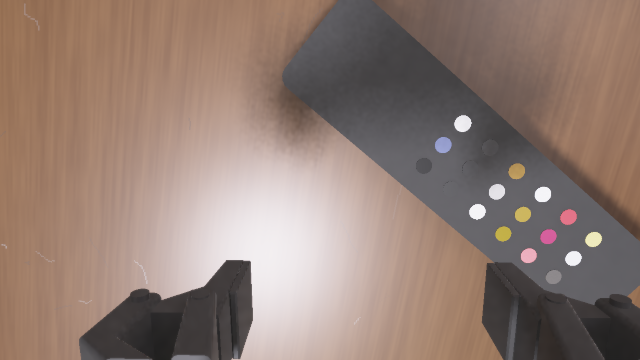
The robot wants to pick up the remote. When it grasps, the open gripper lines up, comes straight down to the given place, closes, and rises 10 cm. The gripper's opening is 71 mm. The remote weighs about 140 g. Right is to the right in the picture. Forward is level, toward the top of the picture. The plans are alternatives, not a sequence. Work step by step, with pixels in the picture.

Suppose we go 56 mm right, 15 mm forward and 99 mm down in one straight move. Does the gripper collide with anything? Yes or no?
Path of the gripper's tip: (367, 291) to (465, 174)
Height above the table: 86 mm to -12 mm
After 79 mm, a finger hits the remote at (527, 221).
Answer: Yes

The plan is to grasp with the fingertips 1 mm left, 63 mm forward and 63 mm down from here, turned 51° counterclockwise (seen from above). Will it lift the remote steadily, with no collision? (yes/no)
Open fingertips: (303, 143) and (415, 5)
Their height above the table: 23 mm
Way in: clear.
Between the pads: nothing. They close 3 mm short of it.
Answer: no
